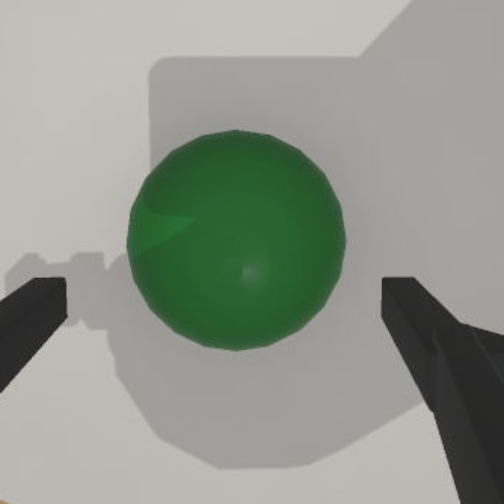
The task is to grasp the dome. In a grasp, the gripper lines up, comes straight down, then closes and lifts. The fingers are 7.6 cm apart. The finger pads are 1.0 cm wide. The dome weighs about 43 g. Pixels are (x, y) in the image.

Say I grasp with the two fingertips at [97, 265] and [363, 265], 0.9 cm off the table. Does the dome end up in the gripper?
Yes
